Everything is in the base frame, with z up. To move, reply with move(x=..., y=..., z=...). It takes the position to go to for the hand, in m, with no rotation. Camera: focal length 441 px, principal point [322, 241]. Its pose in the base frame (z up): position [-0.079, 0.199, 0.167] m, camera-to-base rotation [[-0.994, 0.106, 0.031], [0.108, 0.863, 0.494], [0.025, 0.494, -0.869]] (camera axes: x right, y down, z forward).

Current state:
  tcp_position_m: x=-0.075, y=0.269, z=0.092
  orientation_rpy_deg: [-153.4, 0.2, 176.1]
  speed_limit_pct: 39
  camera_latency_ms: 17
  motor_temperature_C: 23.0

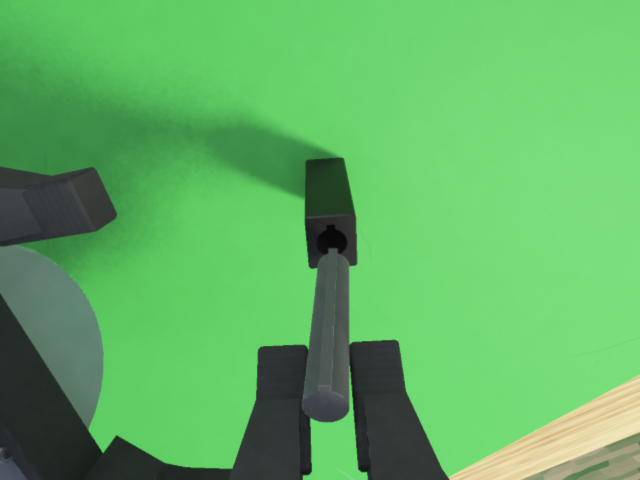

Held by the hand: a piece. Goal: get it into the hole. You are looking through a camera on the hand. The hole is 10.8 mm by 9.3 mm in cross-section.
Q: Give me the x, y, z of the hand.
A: x=-0.075, y=0.269, z=0.092
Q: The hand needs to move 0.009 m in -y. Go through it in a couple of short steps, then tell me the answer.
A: Now at x=-0.075, y=0.269, z=0.092
Move by x=0.000, y=-0.009, z=0.000
x: -0.075 + 0.000 = -0.075
y: 0.269 - 0.009 = 0.260
z: 0.092 + 0.000 = 0.092
Answer: move(x=-0.075, y=0.260, z=0.092)
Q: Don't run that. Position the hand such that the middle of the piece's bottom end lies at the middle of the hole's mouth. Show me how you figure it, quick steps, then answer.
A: Now at x=-0.075, y=0.269, z=0.092
Move by x=0.000, y=-0.003, z=-0.008
x: -0.075 + 0.000 = -0.075
y: 0.269 - 0.003 = 0.266
z: 0.092 - 0.008 = 0.084
Answer: move(x=-0.075, y=0.266, z=0.084)
